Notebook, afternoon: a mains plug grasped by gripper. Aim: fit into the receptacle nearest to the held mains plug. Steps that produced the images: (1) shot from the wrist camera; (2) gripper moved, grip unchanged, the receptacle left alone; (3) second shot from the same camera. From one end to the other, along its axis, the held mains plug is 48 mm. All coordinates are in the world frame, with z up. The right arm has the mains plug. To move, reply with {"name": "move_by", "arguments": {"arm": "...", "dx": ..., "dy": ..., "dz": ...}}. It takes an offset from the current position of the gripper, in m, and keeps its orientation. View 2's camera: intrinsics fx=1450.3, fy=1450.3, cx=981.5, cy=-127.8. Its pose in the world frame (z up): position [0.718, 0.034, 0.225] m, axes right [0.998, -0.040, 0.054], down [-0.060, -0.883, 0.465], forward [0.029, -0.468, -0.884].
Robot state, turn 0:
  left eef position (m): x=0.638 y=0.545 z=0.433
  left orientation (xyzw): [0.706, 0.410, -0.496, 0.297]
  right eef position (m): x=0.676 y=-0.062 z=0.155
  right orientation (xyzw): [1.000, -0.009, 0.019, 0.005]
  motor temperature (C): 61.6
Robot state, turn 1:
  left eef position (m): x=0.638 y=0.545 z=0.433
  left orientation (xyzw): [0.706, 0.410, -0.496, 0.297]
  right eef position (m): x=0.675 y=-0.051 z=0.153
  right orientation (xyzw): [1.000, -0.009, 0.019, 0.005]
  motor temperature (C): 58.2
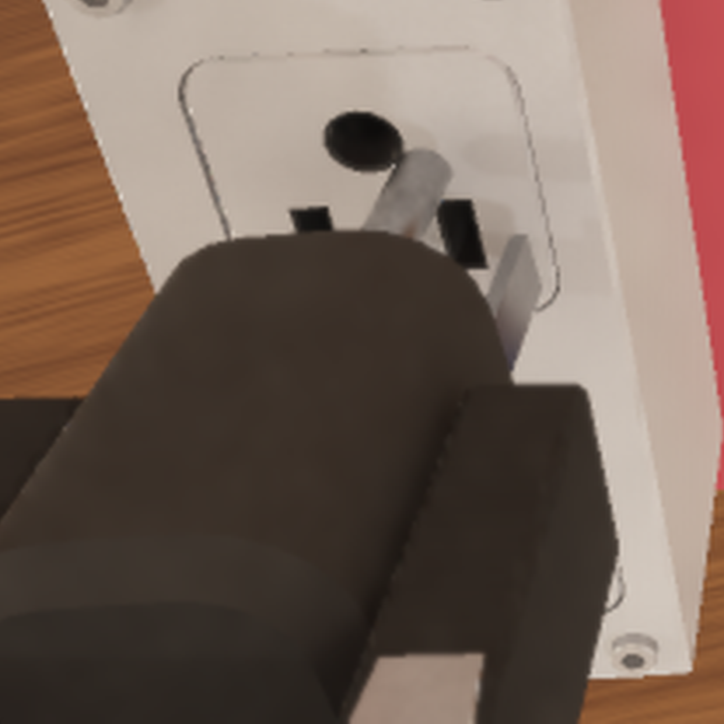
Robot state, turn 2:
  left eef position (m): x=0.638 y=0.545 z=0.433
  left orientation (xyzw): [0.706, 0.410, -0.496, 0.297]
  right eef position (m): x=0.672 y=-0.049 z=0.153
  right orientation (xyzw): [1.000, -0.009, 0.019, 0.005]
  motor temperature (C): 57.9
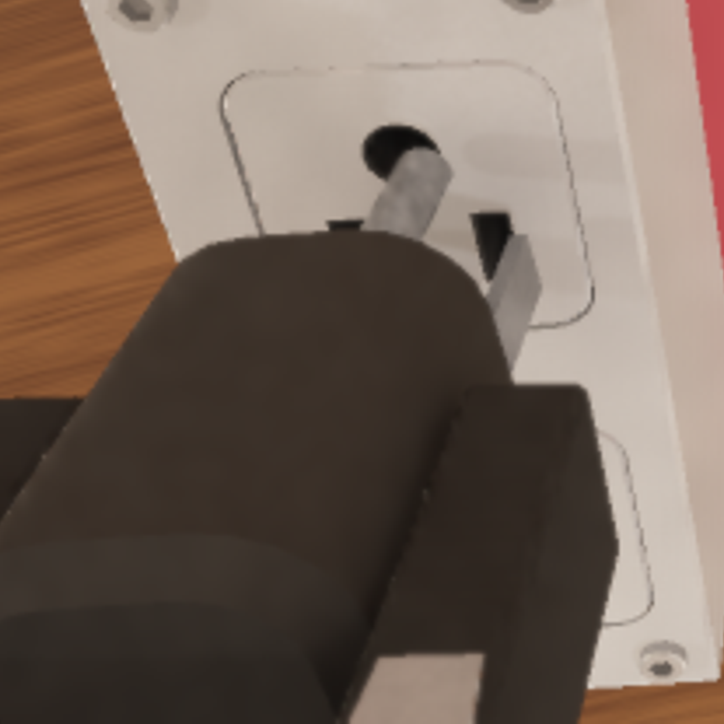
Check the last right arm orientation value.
[1.000, -0.009, 0.019, 0.005]
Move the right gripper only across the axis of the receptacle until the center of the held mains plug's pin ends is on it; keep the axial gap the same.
{"name": "move_by", "arguments": {"arm": "right", "dx": -0.003, "dy": 0.000, "dz": 0.000}}
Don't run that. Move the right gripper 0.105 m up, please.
{"name": "move_by", "arguments": {"arm": "right", "dx": 0.000, "dy": 0.000, "dz": 0.105}}
